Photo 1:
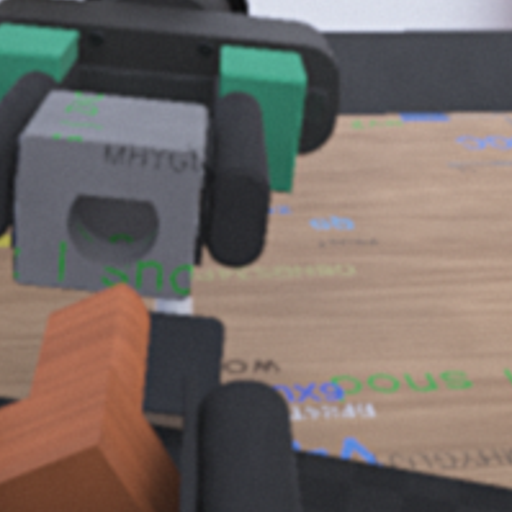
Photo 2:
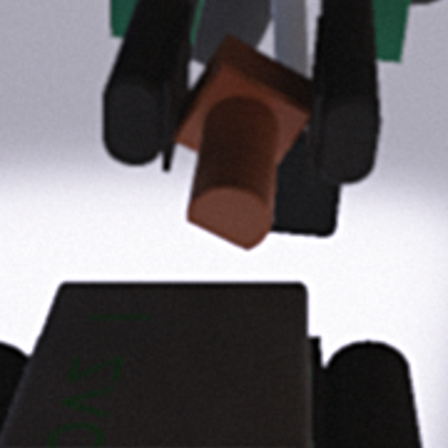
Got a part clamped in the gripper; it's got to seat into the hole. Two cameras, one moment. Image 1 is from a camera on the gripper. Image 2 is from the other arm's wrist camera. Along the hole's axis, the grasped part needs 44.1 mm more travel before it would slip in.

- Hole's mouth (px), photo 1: [113, 224]
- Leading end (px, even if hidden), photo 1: [99, 318]
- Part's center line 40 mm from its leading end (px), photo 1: [72, 479]
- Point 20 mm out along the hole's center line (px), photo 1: [102, 261]
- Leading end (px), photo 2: [228, 222]
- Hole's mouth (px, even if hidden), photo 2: [197, 363]
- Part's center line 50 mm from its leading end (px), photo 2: [246, 93]
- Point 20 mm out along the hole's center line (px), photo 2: [207, 292]
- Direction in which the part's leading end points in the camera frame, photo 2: [-0.03, 0.55, -0.84]
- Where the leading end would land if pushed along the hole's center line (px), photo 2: [211, 362]
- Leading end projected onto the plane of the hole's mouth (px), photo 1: [123, 226]
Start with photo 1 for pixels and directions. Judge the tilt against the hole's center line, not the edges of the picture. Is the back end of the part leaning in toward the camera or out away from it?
away
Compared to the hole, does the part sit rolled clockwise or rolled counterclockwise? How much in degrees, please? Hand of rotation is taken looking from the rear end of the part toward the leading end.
Counterclockwise, 32 degrees
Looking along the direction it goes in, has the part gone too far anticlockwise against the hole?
Yes
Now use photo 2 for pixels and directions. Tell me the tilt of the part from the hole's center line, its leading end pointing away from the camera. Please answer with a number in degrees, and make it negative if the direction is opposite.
8
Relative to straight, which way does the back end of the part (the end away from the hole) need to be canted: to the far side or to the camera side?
Far side
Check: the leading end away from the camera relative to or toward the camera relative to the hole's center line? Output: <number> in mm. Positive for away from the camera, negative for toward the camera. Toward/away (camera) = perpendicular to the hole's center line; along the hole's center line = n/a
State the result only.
-0.4
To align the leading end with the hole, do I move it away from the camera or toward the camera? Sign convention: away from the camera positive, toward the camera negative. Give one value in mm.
0.4
